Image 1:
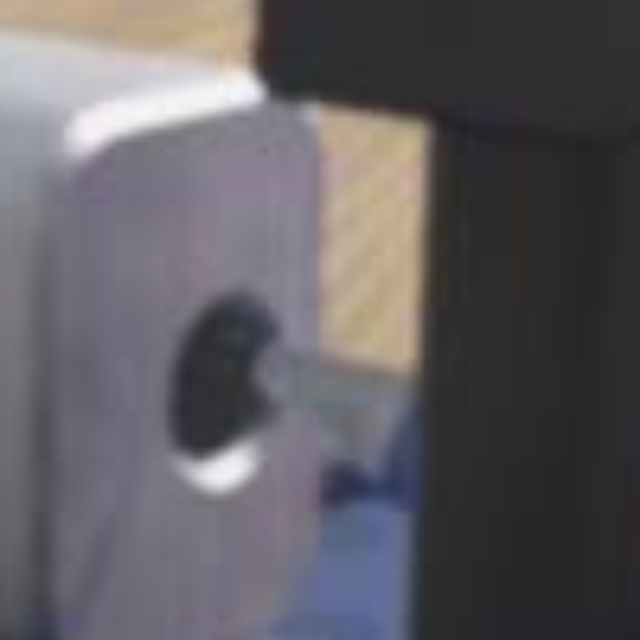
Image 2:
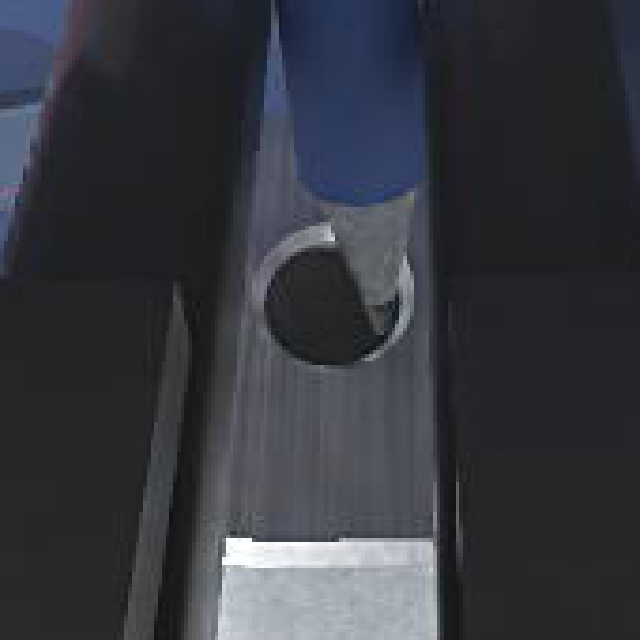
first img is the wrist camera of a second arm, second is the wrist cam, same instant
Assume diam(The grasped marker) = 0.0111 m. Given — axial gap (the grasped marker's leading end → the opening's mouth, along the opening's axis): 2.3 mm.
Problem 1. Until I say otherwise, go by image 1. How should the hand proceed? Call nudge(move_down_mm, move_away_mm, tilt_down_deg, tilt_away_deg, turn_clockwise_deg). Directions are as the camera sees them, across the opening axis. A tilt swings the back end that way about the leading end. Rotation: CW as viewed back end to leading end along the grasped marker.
nudge(3.5, 6.0, -12, -7, 0)
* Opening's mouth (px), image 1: (227, 388)
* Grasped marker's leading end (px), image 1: (216, 339)
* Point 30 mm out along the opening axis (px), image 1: (561, 457)
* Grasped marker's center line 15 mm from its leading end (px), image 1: (381, 417)
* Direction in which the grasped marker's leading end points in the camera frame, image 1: [-0.82, -0.44, 0.37]
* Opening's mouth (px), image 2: (332, 293)
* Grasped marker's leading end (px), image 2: (381, 330)
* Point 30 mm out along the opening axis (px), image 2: (312, 80)
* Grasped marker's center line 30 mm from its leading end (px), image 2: (352, 46)
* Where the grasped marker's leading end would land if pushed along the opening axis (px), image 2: (382, 344)
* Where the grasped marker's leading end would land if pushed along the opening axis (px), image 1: (191, 334)
